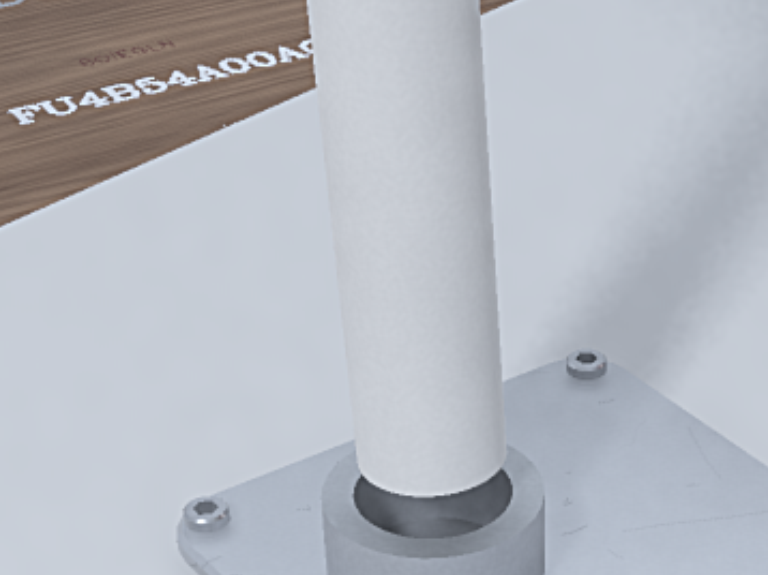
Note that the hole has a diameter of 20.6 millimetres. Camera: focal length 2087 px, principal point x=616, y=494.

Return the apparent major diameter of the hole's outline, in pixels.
159 px

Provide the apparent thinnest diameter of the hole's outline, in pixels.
91 px

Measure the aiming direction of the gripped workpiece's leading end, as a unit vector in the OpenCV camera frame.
[0.02, 0.83, 0.56]

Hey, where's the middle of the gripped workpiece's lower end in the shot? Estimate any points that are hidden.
x=432, y=454

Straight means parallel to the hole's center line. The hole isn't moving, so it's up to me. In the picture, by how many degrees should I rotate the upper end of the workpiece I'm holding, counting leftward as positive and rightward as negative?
-2°

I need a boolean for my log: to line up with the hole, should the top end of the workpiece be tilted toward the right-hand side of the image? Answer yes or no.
yes

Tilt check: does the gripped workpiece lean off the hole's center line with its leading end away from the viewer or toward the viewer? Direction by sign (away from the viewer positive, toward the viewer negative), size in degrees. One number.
-1

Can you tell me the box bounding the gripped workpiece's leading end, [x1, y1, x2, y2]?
[357, 414, 506, 496]

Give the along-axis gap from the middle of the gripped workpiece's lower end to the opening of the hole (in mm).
5.7 mm

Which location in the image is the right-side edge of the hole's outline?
x=512, y=488

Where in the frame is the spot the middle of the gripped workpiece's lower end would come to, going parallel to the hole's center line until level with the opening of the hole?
x=433, y=491

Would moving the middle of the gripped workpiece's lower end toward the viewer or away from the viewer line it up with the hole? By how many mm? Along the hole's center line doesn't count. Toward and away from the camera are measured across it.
toward, 0.1 mm
